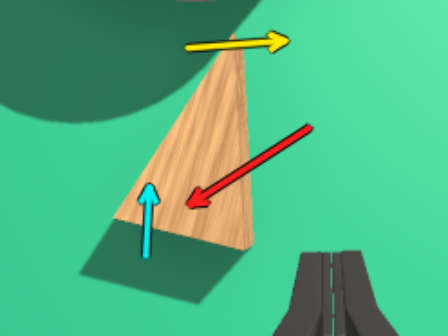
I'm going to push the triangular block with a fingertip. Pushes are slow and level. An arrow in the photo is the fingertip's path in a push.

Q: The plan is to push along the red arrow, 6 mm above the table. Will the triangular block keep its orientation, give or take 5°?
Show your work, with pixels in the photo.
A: The push goes from (309, 128) to (190, 204).
In the photo, it goes mostly left.
The center of mass is at (205, 166). Projected to the push's height, it's at (209, 167).
The push's line passes below the center of mass.
Pushing left, below the center of mass, turns it clockwise.
Answer: No.
